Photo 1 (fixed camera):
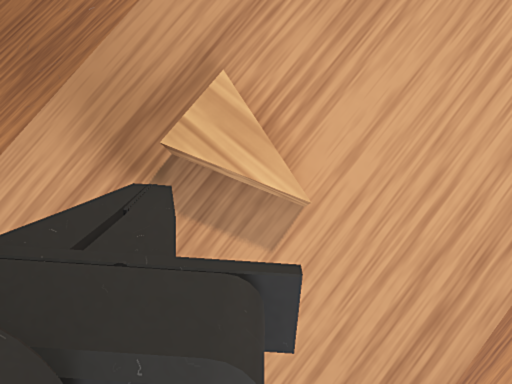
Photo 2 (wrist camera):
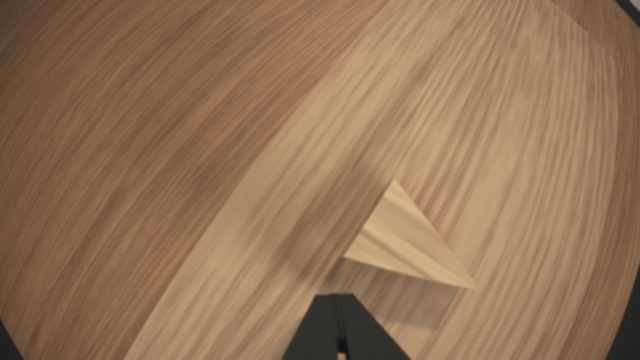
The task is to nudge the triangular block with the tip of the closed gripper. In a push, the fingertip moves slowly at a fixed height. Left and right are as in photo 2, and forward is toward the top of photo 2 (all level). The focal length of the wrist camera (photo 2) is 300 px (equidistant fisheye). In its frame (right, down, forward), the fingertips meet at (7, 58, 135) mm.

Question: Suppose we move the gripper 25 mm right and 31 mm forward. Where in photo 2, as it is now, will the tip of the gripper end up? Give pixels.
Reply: (383, 236)

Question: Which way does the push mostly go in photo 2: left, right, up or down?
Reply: up

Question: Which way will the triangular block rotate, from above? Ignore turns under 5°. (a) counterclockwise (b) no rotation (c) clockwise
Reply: c

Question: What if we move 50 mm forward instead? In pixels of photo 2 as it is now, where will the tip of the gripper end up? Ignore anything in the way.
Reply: (333, 199)
